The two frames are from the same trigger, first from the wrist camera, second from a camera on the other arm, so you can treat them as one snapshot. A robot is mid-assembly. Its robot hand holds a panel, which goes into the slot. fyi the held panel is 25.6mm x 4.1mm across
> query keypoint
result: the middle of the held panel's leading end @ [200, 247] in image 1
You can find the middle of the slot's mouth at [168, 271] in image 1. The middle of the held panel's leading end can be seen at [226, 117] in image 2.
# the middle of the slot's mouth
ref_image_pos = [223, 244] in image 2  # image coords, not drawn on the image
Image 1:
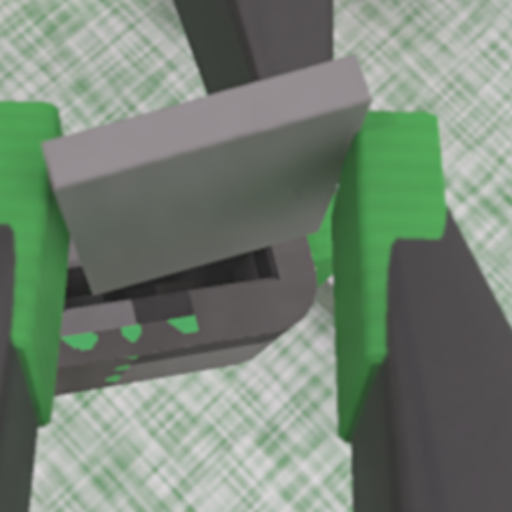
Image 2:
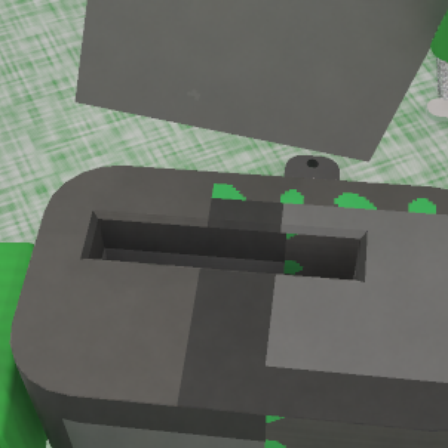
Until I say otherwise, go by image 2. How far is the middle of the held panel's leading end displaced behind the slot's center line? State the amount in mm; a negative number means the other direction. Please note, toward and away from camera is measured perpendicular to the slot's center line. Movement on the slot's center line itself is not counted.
1.9
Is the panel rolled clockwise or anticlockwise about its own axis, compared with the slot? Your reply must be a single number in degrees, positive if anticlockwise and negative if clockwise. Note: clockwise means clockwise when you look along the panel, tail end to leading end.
3.7
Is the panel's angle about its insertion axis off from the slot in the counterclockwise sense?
Yes.
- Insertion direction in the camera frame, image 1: [-0.17, 0.31, 0.93]
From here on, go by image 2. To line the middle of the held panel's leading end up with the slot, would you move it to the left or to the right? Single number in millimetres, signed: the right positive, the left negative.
-0.5
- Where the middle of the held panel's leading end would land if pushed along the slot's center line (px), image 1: [170, 286]
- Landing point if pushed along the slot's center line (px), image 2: [228, 230]
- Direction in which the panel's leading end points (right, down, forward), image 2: [-0.20, 0.49, 0.85]
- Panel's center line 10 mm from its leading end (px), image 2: [256, 23]
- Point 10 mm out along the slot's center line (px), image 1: [187, 245]
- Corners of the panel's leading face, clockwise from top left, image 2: [81, 70], [367, 129], [368, 163], [74, 104]
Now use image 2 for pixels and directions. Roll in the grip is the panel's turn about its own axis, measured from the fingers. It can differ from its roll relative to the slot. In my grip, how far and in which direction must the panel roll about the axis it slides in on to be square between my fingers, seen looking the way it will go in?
18.5° clockwise
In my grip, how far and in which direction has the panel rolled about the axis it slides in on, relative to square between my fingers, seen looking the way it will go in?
18.5° counterclockwise
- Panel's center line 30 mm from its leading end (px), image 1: [204, 152]
